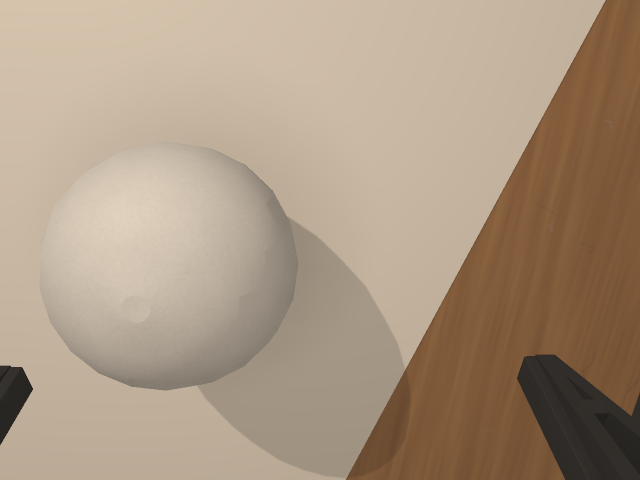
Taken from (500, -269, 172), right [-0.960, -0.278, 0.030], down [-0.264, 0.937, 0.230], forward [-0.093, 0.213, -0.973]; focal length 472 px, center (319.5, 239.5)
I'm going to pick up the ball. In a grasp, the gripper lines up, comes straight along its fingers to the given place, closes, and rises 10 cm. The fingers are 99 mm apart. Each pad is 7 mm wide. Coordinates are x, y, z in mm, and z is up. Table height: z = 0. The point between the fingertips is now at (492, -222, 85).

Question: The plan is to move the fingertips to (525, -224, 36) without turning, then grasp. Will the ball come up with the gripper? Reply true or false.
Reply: true

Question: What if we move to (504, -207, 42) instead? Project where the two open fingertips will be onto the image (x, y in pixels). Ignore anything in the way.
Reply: (64, 336) and (401, 330)
